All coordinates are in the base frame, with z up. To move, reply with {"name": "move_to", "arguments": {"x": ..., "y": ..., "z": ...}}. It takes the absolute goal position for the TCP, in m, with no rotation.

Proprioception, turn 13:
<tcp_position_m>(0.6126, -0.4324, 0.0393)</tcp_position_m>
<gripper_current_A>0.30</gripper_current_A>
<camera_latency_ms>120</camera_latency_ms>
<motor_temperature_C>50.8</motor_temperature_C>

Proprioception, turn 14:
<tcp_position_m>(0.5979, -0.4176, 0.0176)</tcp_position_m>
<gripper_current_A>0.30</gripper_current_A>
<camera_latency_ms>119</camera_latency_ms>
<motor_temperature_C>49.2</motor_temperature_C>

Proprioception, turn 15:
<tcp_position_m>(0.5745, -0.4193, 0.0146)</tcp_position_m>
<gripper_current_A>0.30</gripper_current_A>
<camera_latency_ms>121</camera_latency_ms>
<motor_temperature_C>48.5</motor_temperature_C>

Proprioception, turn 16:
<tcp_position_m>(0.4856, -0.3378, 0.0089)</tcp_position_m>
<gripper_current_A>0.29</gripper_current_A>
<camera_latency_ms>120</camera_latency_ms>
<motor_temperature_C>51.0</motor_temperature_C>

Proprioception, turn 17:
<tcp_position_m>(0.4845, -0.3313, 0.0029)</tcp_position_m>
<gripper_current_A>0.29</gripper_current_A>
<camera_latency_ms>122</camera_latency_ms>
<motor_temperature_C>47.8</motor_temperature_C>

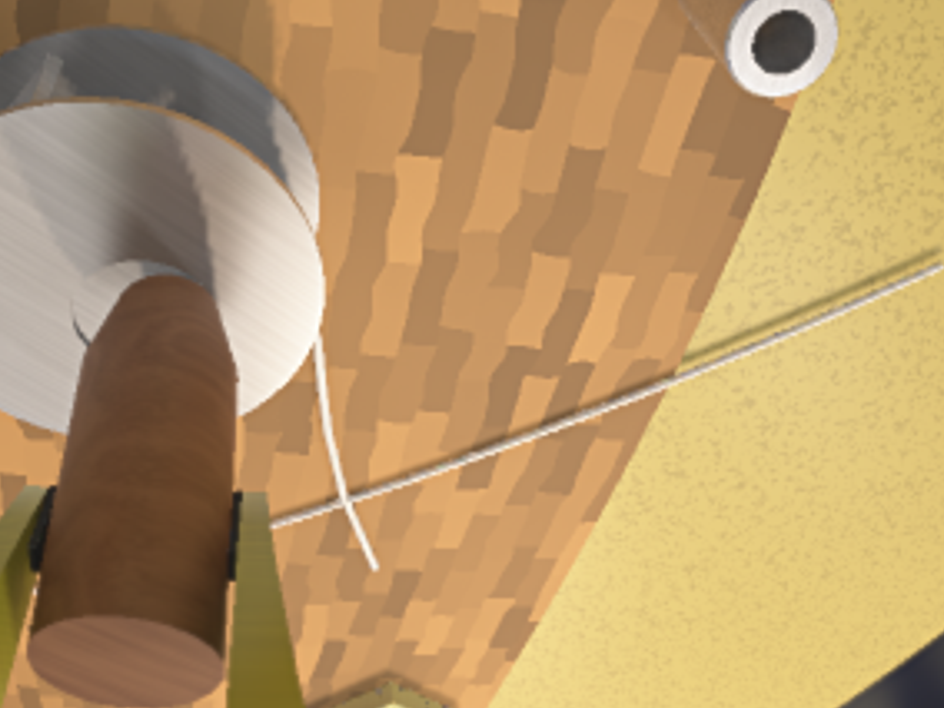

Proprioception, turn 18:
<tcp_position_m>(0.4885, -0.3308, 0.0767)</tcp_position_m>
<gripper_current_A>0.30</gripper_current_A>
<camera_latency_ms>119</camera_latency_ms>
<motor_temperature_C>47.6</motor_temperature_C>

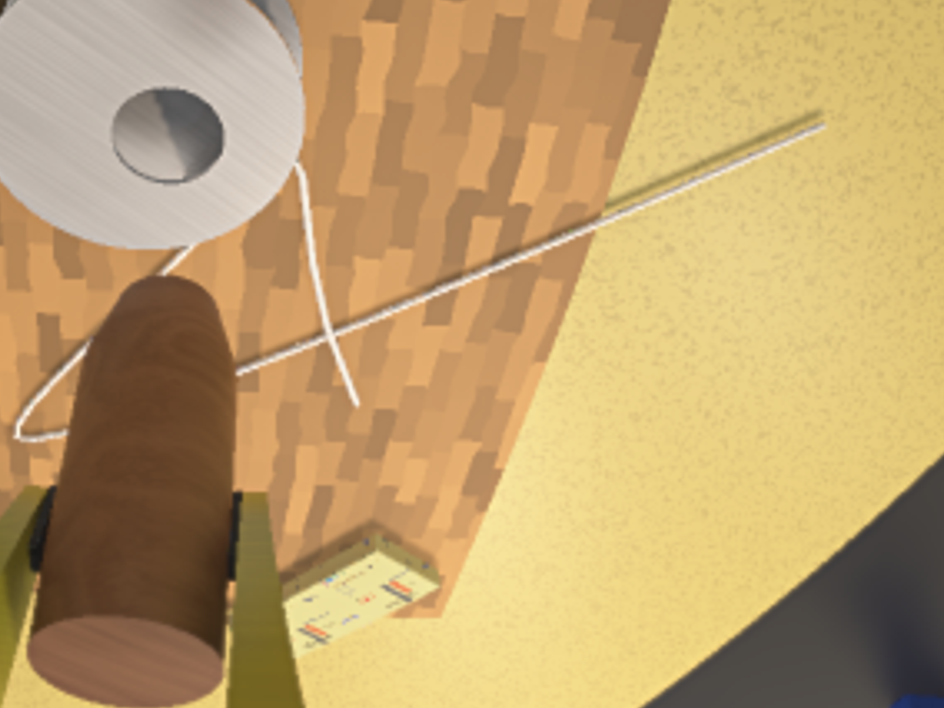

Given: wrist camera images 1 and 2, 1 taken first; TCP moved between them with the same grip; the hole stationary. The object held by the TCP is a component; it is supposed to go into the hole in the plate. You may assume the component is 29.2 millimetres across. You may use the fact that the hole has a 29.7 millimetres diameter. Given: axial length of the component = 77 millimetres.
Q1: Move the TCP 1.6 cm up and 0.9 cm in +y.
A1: {"name": "move_to", "arguments": {"x": 0.4885, "y": -0.3218, "z": 0.0927}}

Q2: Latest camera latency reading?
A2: 119 ms

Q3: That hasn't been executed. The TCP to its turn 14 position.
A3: {"name": "move_to", "arguments": {"x": 0.5979, "y": -0.4176, "z": 0.0176}}
